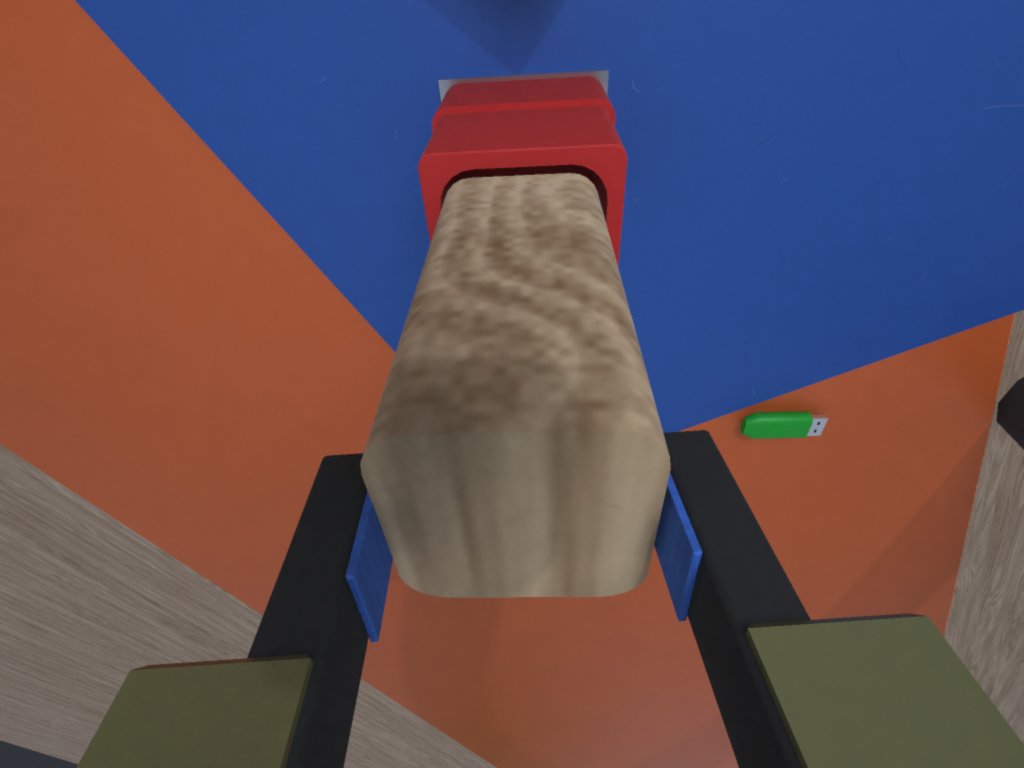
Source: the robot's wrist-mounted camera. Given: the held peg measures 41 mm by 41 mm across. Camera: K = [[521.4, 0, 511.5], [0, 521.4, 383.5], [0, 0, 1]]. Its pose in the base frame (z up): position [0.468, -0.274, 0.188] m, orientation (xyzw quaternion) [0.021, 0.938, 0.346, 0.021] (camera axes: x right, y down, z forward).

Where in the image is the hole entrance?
[525, 248]
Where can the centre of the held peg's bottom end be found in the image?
[522, 249]
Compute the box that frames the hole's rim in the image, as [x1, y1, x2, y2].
[434, 162, 610, 317]
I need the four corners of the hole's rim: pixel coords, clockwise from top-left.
[434, 171], [610, 162], [600, 312], [456, 317]
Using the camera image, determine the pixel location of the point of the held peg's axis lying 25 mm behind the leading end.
[522, 295]
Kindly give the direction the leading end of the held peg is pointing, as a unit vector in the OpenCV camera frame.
[0.02, -0.65, 0.76]
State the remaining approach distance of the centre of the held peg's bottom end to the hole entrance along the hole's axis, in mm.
5 mm
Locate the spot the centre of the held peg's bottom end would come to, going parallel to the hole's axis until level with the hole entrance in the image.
[523, 241]
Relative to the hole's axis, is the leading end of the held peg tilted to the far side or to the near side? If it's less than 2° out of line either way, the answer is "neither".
neither
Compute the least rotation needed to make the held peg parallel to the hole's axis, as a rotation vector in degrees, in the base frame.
[0, 0, 0]
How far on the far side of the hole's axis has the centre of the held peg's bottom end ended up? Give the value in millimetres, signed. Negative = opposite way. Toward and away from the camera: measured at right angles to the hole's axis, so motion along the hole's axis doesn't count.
-2
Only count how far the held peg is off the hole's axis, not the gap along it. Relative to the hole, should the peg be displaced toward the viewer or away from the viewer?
Away from the viewer
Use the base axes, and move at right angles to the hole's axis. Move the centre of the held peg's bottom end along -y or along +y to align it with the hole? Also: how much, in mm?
2 mm +y
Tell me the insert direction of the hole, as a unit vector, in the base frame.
[0.00, 0.00, -1.00]
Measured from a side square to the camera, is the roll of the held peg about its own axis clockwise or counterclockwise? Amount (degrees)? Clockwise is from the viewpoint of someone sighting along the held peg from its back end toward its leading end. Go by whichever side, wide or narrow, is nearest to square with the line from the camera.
3° counterclockwise
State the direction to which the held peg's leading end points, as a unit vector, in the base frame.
[0.00, 0.00, -1.00]
